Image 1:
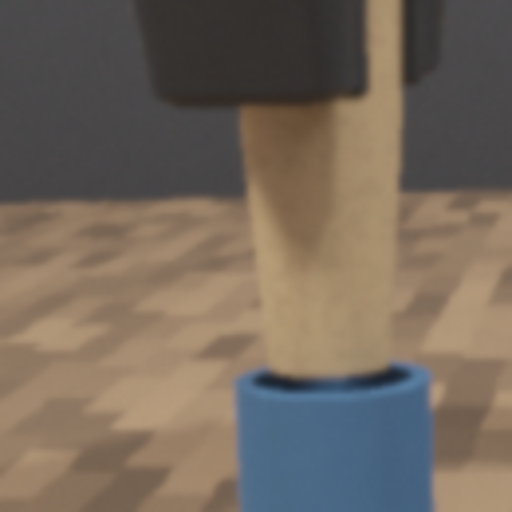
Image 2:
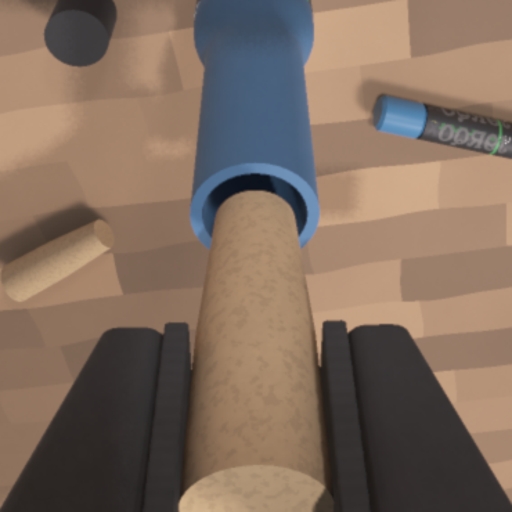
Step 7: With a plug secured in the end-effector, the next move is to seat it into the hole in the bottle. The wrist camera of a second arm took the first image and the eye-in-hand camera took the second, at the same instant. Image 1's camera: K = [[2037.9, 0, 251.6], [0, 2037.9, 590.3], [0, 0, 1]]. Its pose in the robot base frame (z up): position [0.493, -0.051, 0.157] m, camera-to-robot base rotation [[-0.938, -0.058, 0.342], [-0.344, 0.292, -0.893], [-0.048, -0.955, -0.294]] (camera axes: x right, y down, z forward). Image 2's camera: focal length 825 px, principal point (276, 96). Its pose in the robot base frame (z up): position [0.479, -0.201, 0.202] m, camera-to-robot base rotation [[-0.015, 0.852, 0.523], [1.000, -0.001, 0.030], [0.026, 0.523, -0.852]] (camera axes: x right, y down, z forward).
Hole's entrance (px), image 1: (332, 377)
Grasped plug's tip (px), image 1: (329, 364)
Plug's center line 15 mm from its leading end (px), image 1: (322, 170)
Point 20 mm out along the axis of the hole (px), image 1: (322, 117)
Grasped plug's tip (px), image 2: (255, 222)
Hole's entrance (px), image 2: (254, 215)
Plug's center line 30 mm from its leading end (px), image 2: (256, 444)
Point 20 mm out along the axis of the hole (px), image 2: (255, 345)
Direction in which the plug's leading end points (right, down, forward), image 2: [-0.03, -0.52, 0.85]
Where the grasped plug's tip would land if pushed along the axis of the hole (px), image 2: (255, 216)
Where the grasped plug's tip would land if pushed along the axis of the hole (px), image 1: (330, 377)
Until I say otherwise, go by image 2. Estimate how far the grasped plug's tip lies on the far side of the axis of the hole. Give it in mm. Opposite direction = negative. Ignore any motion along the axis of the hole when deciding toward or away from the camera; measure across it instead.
0.1
